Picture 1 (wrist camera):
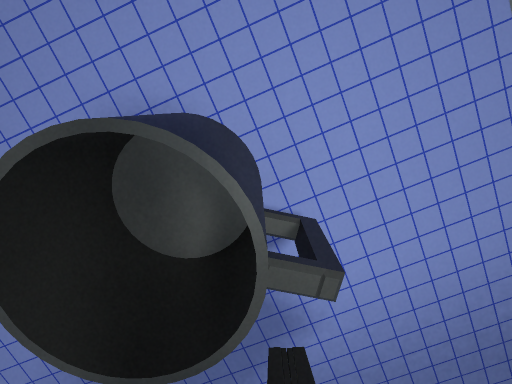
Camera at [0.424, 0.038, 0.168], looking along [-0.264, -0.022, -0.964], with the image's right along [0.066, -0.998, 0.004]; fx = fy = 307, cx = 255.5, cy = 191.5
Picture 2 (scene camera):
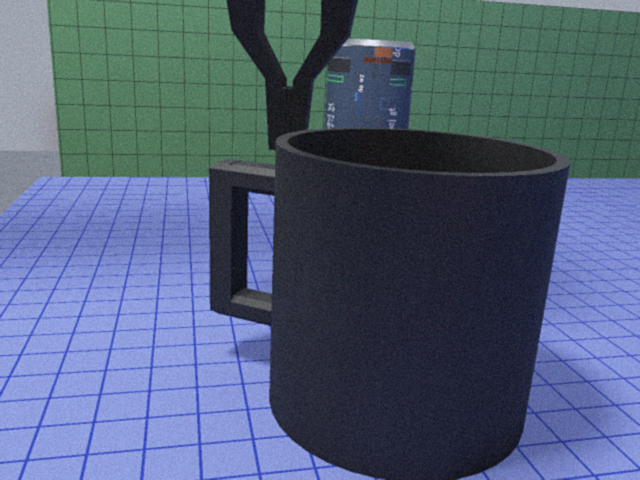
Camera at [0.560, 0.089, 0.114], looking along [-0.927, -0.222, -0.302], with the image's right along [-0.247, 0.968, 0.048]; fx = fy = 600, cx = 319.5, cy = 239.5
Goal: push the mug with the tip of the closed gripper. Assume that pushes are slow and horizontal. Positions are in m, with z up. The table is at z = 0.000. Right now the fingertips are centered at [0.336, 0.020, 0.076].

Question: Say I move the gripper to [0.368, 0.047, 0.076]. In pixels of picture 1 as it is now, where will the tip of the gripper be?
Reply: [216, 277]

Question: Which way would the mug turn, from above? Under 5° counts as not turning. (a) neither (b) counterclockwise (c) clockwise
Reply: b
